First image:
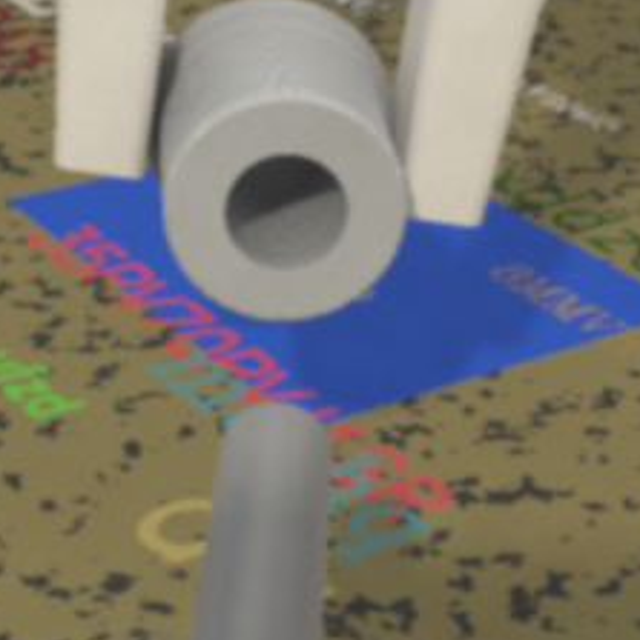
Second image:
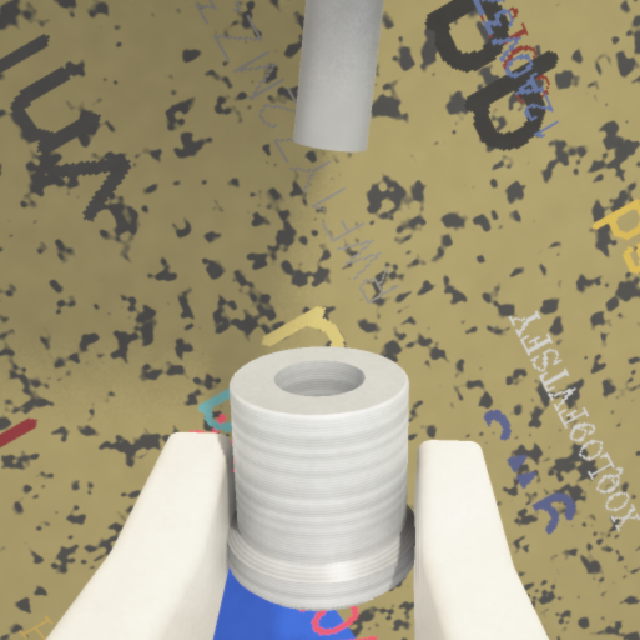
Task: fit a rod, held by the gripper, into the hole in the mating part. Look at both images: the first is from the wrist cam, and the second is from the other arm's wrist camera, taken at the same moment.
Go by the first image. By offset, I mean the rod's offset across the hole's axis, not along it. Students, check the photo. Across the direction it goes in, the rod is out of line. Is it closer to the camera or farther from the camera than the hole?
Farther

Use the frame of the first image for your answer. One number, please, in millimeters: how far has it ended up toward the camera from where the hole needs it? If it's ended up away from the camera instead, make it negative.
-9 mm

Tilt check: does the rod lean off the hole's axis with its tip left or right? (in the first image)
right
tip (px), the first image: (276, 452)
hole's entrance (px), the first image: (286, 212)
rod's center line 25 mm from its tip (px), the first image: (257, 619)
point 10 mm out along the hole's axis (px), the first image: (294, 257)
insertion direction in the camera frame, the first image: [-0.10, -0.51, 0.86]
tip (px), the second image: (330, 144)
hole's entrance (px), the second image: (319, 377)
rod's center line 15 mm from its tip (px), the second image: (343, 17)
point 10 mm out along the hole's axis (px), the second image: (318, 300)
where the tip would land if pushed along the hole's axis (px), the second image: (333, 348)
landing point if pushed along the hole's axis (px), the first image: (257, 311)
